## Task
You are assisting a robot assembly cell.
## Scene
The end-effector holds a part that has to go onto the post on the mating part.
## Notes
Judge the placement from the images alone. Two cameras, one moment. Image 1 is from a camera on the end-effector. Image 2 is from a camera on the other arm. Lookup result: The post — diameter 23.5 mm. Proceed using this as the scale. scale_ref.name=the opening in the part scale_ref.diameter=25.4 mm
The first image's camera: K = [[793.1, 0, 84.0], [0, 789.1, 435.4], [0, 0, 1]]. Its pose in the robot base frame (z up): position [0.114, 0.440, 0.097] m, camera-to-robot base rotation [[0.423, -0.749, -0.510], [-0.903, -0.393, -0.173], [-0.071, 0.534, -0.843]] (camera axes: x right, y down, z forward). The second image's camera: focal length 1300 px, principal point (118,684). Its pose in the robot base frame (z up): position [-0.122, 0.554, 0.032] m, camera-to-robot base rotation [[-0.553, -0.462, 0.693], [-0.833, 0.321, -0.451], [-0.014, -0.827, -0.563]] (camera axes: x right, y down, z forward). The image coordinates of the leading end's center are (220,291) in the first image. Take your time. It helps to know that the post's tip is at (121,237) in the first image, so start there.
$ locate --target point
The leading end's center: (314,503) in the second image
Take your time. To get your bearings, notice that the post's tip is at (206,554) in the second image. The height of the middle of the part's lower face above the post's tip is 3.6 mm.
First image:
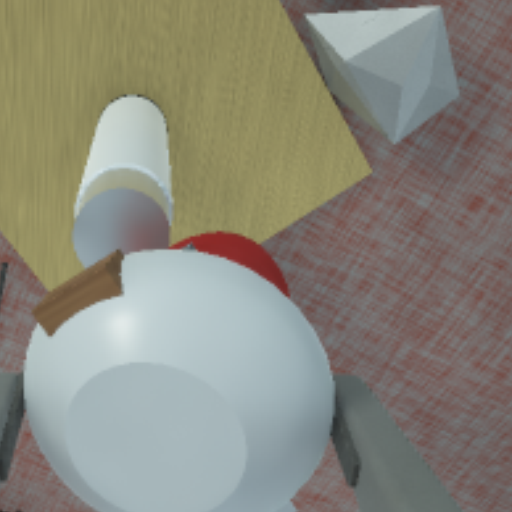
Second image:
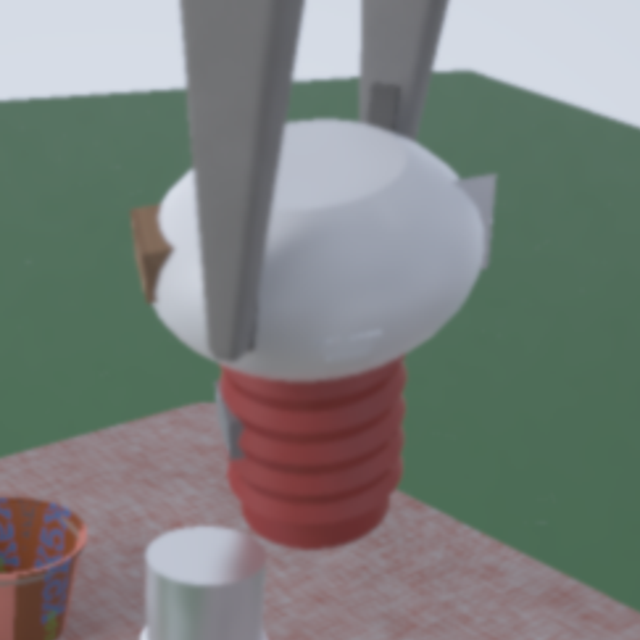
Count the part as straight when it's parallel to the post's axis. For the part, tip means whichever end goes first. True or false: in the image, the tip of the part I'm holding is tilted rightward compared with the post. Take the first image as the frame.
True
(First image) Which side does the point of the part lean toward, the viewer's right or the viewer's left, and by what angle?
The viewer's right, 13°
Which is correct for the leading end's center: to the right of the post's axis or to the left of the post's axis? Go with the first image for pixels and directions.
Right
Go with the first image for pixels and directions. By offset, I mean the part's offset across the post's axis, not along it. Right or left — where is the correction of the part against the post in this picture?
Left
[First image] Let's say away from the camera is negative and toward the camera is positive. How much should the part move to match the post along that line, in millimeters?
+14 mm
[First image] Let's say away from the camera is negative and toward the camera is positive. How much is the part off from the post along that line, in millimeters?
-14 mm
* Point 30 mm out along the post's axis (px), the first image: (116,283)
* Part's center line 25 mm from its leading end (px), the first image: (201,334)
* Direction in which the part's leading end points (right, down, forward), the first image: [0.30, -0.52, 0.80]
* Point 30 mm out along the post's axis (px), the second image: (210,409)
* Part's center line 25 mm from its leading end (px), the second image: (312,398)
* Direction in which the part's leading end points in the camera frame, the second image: [0.12, 0.69, 0.72]
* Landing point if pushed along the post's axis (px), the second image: (313,518)
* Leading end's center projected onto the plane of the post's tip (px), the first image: (219,286)
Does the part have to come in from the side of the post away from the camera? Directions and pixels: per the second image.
Yes
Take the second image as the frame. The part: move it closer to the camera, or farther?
Closer
